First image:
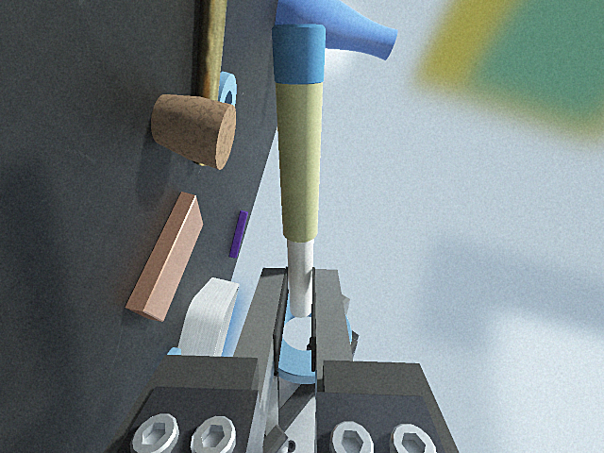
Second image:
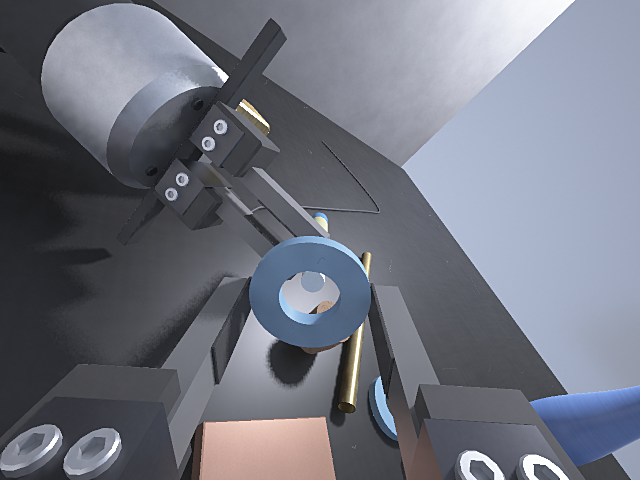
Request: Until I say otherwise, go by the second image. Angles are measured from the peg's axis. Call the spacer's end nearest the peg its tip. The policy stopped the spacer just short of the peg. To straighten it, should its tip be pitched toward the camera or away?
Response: Its tip should be pitched away from the camera.
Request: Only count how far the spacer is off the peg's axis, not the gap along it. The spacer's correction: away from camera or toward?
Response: Away from the camera.
